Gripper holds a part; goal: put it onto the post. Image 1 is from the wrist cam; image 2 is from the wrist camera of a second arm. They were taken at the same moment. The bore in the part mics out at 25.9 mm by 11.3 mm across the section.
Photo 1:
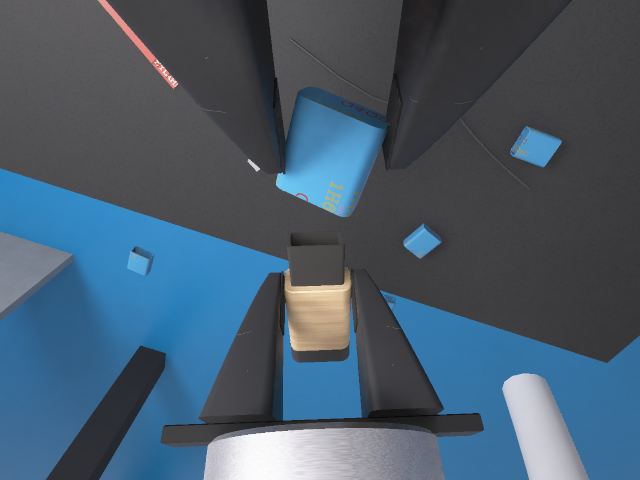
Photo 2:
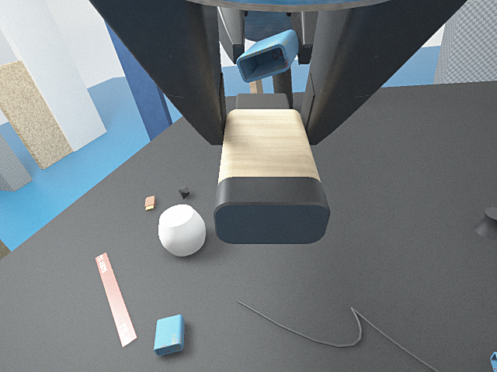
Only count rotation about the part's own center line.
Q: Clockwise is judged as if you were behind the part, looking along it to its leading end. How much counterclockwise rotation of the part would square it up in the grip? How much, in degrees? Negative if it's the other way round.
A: 22
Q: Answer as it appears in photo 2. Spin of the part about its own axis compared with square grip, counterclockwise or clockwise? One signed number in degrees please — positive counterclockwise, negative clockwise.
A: 22
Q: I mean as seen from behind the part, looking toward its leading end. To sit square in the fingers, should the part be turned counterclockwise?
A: Yes
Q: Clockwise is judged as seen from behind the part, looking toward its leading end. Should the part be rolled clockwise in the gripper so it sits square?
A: No
